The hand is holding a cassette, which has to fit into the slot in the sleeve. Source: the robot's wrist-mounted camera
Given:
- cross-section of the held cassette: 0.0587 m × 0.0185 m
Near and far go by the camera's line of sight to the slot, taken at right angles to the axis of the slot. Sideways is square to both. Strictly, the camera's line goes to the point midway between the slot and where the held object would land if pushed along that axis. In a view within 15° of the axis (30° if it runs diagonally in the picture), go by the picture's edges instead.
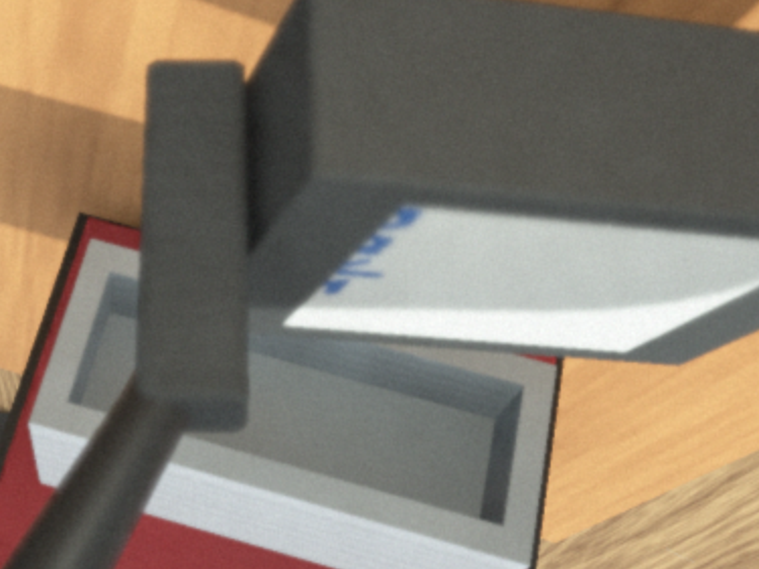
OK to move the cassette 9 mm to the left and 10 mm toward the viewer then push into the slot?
Not yet. Tilt the cassette's tail end 10 deg to the left, pivoting on its leading end. Twist it 15 deg clockwise, as seen from its tail end. Then make that move, and push it straight in.
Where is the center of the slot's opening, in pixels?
(298, 393)
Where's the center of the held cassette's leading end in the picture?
(437, 270)
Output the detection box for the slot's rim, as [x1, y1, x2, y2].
[66, 271, 524, 526]
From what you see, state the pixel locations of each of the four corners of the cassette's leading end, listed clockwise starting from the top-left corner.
(197, 177), (653, 221), (672, 362), (193, 326)
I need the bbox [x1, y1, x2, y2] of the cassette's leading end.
[193, 177, 672, 362]
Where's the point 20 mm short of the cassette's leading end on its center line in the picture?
(507, 214)
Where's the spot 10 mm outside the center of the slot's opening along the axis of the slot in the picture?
(307, 370)
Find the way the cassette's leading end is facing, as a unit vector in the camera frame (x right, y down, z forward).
[-0.21, 0.43, 0.88]
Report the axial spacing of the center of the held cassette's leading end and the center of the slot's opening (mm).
34 mm
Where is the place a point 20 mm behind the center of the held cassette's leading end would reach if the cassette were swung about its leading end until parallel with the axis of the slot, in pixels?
(476, 198)
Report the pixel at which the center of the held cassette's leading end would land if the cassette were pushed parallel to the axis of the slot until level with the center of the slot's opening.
(387, 361)
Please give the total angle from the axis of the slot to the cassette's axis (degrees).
10 deg
